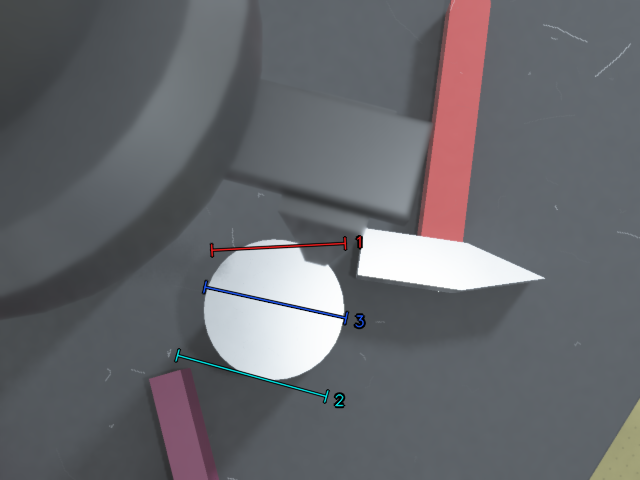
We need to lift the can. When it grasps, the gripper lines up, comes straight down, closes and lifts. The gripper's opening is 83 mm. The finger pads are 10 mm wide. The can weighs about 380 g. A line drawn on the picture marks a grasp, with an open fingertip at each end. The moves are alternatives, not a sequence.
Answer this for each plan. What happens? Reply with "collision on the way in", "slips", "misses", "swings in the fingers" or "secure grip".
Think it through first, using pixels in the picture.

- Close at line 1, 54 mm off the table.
Open fingertips: (211, 250) and (345, 243)
Way in: clear.
The fingers overlap it by 56 mm from their tips.
They meet a corner or a slope.
That's too steep for friction to hold.
Answer: slips

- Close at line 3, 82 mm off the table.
Open fingertips: (205, 287) and (346, 318)
Way in: clear.
The fingers overlap it by 28 mm from their tips.
Width at the pads: 73 mm
Once gripped, the pads press on it head-on.
Weight: about 380 g
Center of mass: (280, 312), 5 mm horizontally from the middle of where it's gripped
The pads can hold that.
Answer: secure grip
